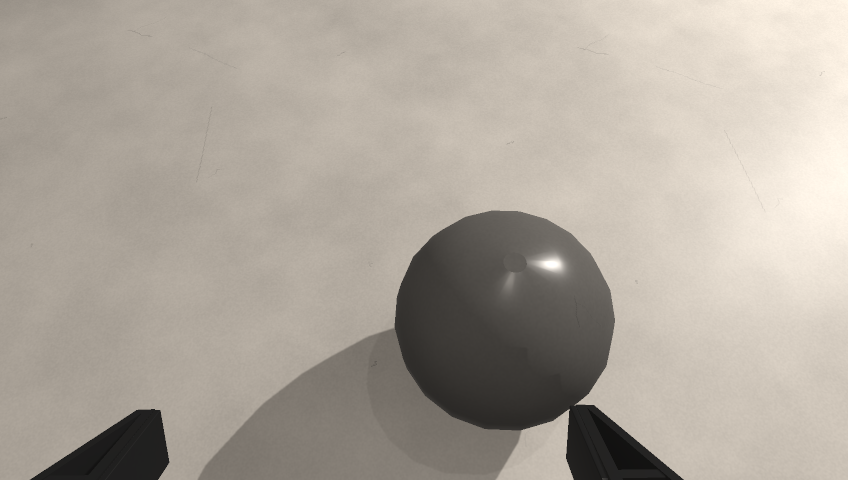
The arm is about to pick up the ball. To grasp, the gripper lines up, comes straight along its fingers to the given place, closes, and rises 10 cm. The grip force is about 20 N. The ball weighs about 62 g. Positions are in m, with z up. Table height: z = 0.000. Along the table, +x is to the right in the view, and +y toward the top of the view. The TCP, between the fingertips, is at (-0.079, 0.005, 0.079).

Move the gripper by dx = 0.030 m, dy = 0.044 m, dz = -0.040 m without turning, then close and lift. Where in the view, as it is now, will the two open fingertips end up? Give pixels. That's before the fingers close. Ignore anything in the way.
(383, 299) and (626, 296)

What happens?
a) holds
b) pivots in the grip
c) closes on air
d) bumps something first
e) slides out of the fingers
a
